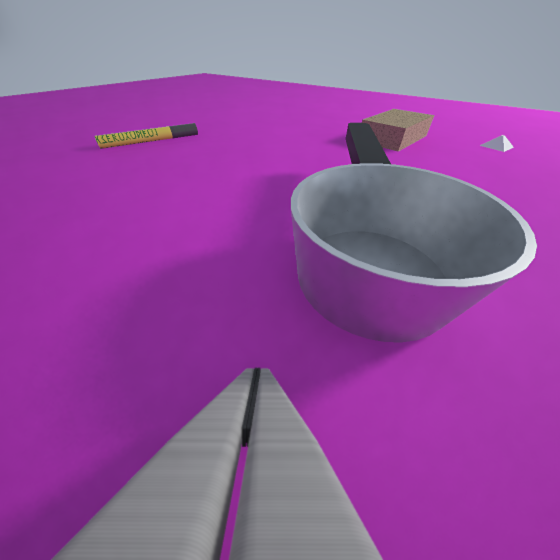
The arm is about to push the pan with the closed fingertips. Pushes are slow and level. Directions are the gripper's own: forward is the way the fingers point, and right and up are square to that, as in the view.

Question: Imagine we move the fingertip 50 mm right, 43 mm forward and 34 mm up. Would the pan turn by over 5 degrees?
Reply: No

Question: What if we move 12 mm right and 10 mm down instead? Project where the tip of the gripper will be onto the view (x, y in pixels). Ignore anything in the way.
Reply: [284, 394]

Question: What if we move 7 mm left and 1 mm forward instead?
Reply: [241, 372]
